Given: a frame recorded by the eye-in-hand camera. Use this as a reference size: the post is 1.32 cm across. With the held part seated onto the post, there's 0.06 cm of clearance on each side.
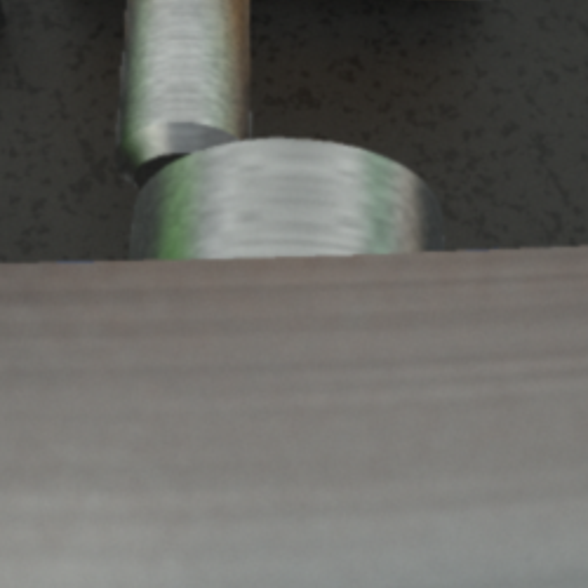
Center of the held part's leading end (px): (288, 223)
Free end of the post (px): (182, 179)
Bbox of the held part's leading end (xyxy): [134, 135, 441, 289]
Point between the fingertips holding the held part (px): (281, 293)
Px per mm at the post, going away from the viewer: 5.6
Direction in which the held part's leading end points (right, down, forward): [0.07, -0.86, 0.50]
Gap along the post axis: 9.2 mm
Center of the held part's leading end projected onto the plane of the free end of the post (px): (285, 132)
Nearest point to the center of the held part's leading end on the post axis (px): (179, 265)
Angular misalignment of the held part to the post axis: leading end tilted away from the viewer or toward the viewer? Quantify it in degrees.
0.1 degrees toward
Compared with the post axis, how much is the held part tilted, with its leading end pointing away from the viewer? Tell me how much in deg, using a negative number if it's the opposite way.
-0.1
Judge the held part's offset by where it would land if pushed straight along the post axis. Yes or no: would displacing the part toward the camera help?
No
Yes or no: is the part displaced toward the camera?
Yes
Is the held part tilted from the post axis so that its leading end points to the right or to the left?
Right
